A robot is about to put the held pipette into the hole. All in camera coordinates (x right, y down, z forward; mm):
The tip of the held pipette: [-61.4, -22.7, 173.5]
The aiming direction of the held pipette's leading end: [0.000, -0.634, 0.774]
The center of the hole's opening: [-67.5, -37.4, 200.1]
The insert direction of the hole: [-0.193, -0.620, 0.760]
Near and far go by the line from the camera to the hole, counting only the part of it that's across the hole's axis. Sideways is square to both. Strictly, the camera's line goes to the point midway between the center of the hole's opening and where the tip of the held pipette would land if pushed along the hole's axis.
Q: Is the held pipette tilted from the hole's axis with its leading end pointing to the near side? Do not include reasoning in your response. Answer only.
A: Yes
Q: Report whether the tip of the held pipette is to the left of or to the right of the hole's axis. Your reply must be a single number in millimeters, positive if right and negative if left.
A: -1.6
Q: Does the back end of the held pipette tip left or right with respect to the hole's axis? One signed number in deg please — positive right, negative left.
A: -11
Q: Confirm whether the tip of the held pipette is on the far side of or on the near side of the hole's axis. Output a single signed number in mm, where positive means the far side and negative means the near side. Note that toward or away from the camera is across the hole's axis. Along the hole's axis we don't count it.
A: -5.2
